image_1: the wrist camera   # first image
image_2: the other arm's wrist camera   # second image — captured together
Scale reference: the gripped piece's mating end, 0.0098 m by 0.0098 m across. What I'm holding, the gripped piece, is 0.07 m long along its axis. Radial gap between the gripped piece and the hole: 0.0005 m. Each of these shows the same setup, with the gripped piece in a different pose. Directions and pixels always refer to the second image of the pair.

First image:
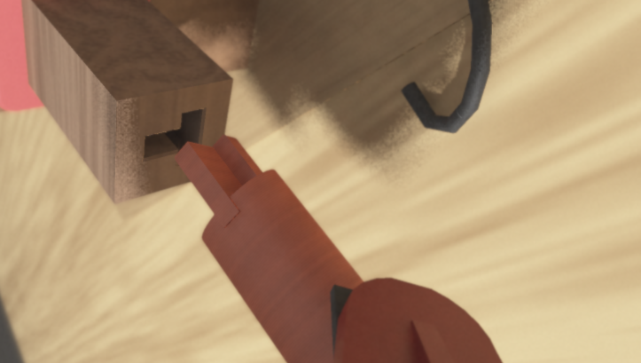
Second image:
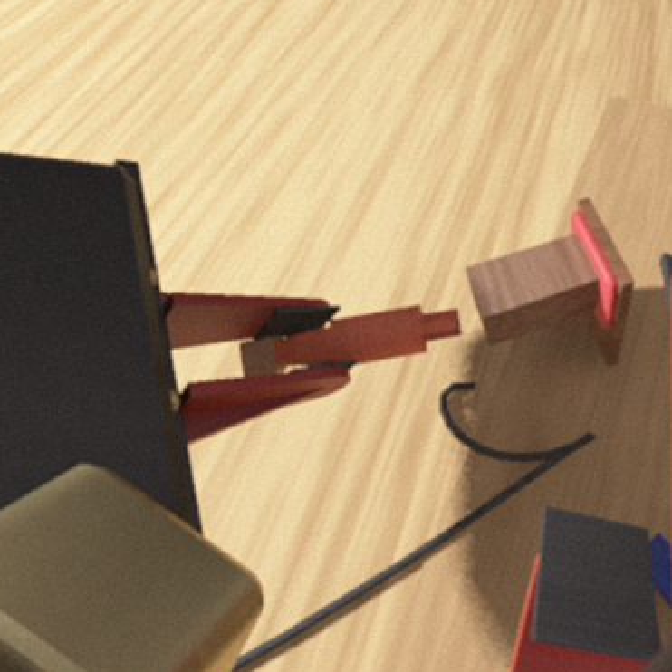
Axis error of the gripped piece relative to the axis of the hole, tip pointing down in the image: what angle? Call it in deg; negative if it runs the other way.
9
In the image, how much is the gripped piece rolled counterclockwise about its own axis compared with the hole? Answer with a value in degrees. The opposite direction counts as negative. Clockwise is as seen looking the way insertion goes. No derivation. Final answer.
-31
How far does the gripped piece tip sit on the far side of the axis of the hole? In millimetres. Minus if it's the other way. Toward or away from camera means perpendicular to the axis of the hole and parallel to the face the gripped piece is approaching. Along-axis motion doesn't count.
-1.4
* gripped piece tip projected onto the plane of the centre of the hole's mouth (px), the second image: (479, 314)

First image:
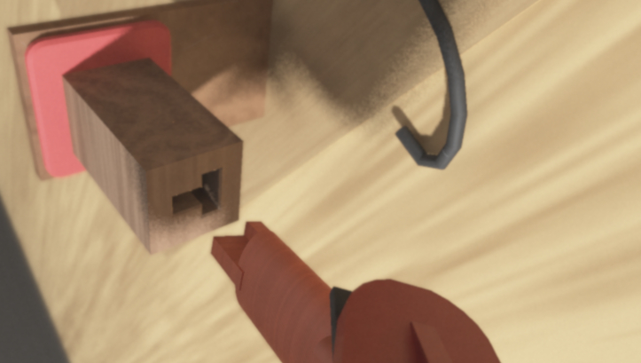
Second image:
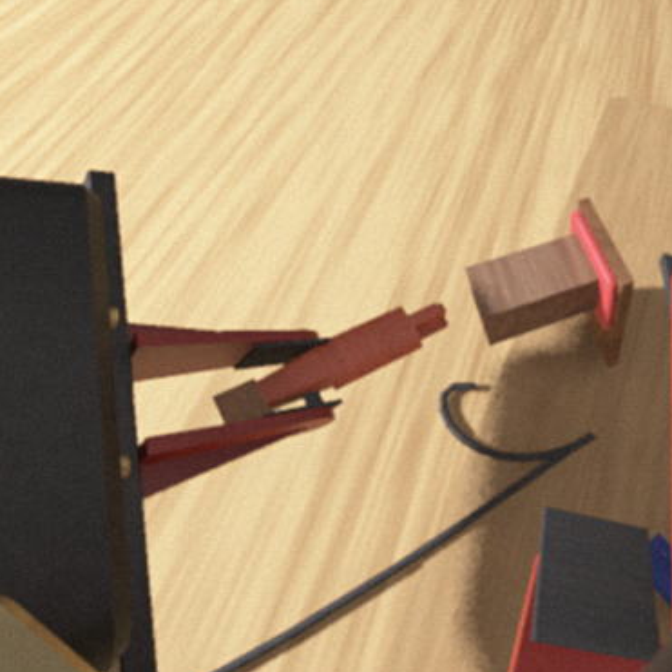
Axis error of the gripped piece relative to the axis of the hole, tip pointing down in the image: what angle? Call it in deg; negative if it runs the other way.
-7
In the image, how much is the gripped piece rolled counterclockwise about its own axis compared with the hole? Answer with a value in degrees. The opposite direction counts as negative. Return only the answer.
-15
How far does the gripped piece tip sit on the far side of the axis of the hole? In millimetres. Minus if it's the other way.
3.5
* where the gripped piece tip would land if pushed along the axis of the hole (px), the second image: (474, 301)

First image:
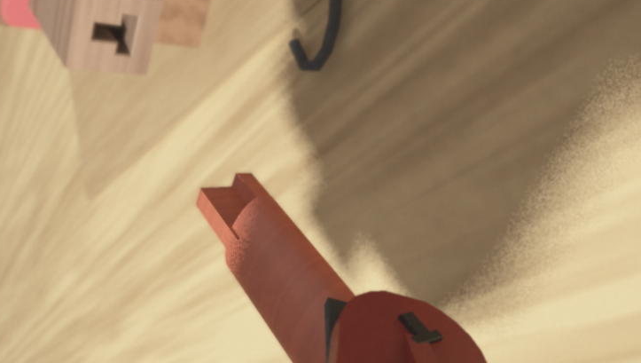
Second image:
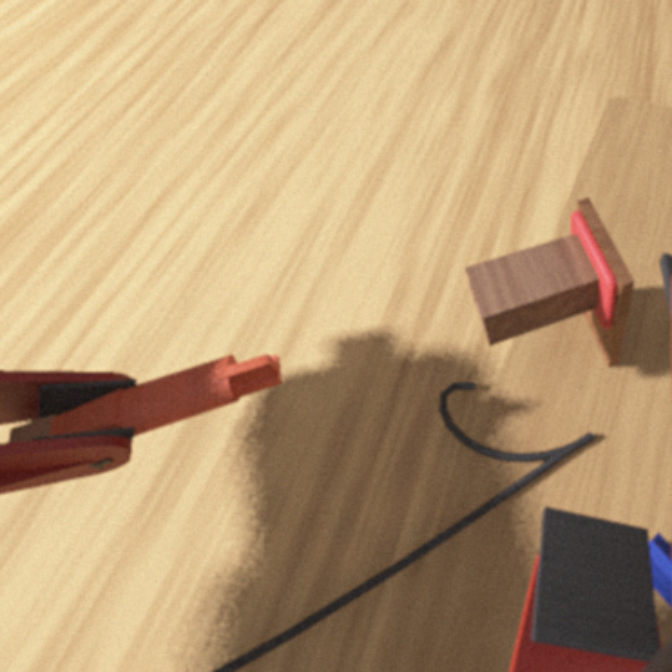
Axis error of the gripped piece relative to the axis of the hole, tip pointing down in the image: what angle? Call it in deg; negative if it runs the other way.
0
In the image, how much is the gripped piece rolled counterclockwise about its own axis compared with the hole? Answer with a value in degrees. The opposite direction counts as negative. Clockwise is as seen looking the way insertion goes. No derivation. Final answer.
0
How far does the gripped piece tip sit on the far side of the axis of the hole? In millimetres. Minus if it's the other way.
0.6
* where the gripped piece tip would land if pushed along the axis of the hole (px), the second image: (474, 299)

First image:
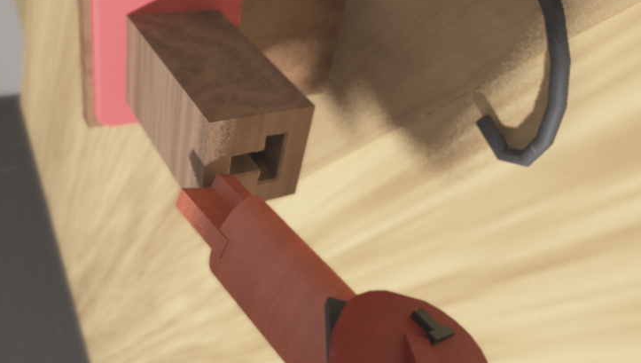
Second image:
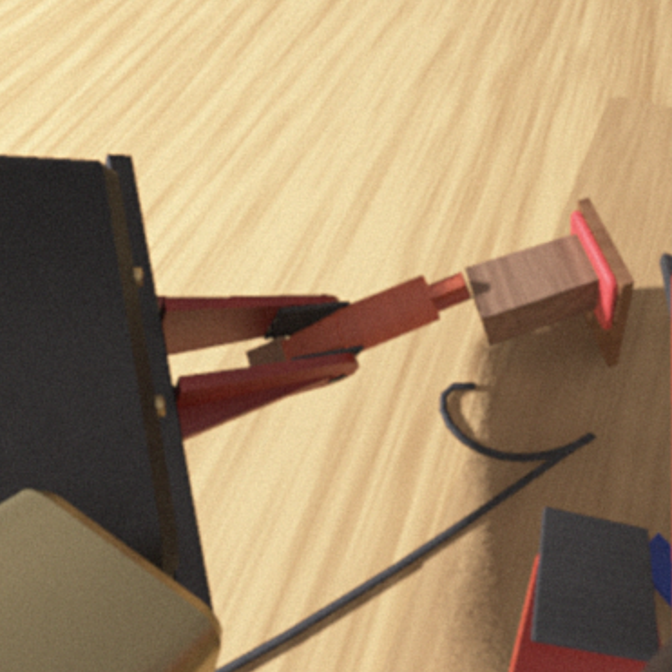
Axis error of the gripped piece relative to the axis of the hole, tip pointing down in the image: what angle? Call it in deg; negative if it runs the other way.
-5
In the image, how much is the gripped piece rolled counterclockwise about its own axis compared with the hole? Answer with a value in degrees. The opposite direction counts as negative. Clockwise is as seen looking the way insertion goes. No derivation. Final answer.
-18
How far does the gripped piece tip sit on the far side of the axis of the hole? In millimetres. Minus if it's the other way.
-8.0
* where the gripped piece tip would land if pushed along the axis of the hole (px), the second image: (469, 281)

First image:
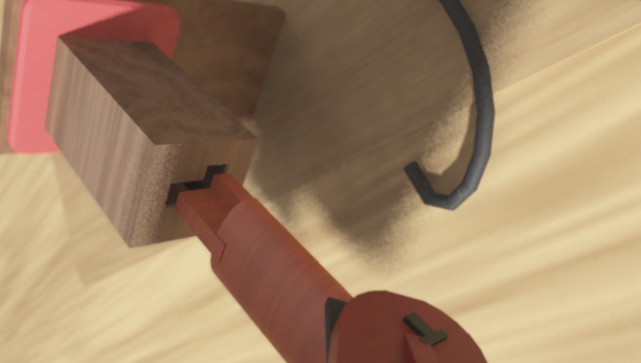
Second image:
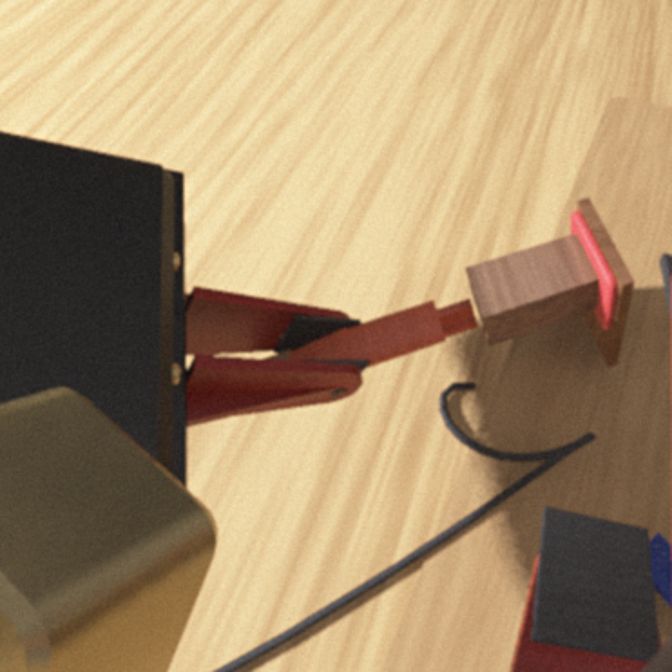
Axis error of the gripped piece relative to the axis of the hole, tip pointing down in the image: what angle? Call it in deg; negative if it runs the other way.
0
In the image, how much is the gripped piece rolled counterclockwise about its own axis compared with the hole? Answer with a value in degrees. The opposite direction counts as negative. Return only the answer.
0
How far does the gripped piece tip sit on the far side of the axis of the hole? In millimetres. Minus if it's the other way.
0.0
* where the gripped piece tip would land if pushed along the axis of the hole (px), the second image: (477, 307)

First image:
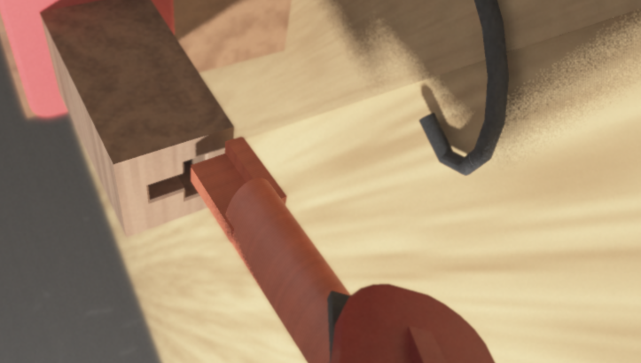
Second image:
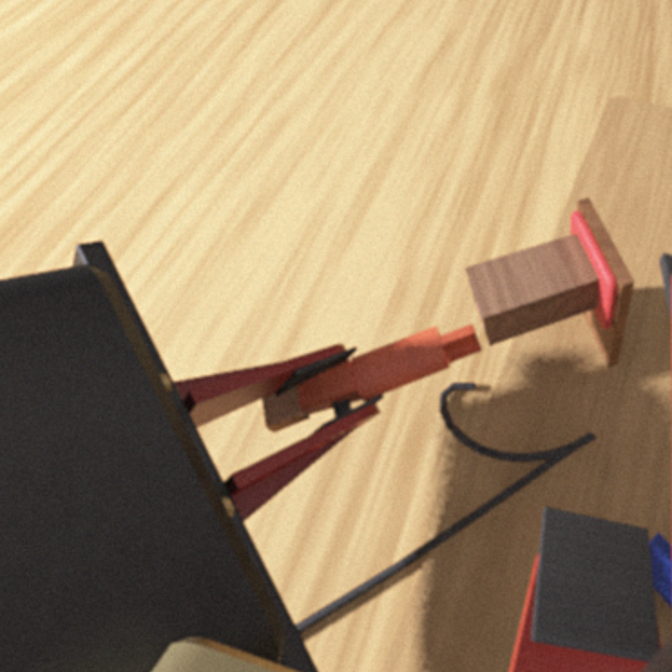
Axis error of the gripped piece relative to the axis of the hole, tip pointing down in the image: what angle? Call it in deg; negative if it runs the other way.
-2
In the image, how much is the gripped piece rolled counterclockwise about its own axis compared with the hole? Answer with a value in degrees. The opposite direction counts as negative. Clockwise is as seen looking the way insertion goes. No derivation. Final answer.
-1
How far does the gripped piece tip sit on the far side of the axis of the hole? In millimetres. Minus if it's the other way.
1.8
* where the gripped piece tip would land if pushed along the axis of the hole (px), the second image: (484, 330)
